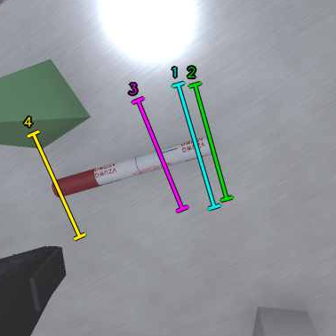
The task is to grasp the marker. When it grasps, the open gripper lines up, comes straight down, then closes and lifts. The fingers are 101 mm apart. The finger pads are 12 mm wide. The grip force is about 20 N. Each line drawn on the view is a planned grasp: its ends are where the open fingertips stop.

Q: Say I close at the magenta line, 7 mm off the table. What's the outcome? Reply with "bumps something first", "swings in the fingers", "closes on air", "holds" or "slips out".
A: holds
